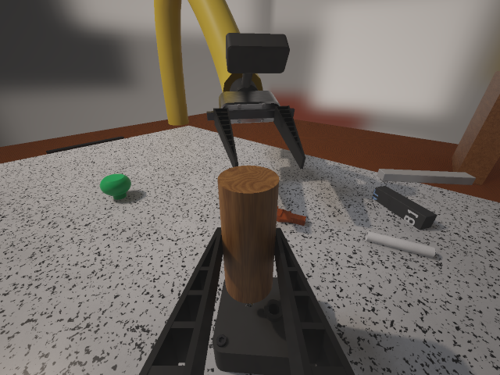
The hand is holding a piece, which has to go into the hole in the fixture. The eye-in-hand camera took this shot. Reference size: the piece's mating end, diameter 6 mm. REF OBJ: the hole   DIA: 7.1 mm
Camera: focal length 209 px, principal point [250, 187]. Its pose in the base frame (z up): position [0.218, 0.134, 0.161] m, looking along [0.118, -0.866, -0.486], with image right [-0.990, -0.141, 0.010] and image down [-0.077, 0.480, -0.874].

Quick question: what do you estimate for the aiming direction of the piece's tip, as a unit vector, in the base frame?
[-0.01, -0.01, -1.00]

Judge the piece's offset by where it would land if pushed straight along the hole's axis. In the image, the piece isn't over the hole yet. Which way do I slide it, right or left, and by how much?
Right, 16 mm

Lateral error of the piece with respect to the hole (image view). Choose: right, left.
Left

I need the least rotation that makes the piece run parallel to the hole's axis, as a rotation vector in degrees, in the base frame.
[0, -1, 0]

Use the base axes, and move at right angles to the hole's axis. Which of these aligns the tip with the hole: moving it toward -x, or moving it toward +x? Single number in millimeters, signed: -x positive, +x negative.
+16

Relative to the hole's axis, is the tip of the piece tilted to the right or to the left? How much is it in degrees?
right, 1°

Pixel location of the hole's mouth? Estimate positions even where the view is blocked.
[273, 308]

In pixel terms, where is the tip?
[249, 302]

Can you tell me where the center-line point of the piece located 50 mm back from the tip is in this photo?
[248, 244]

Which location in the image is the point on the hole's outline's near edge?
[273, 314]

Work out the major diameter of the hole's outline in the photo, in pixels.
12 px

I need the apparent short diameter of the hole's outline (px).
10 px

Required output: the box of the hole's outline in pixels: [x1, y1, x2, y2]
[268, 303, 279, 314]

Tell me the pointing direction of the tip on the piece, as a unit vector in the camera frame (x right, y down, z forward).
[0.00, 0.87, 0.49]

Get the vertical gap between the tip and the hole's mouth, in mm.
5 mm

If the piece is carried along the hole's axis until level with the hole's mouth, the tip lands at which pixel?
[249, 307]

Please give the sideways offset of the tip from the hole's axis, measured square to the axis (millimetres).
16 mm
